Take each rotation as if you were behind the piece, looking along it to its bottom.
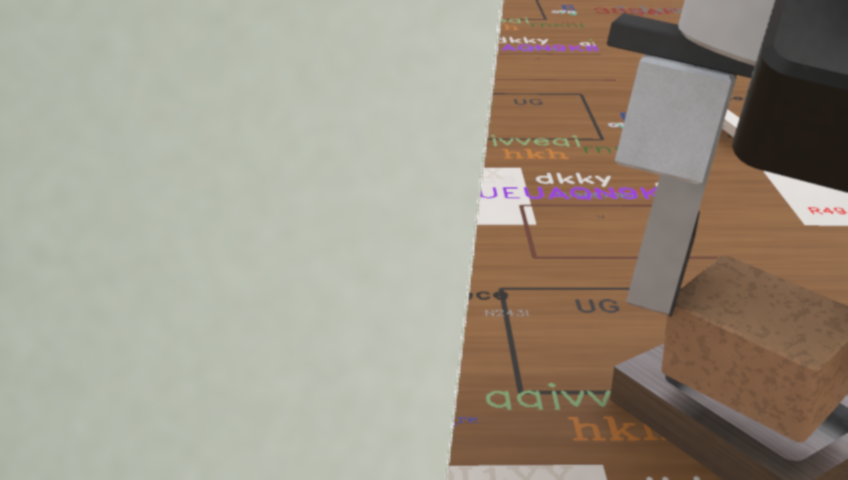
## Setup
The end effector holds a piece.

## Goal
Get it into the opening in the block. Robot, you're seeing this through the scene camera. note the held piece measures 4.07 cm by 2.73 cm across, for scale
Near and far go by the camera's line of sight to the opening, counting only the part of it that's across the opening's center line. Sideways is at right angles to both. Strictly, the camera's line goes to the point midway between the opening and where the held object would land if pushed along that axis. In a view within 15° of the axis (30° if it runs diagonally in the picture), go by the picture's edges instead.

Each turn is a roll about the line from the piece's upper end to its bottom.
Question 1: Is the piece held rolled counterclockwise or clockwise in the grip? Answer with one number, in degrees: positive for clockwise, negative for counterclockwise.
25
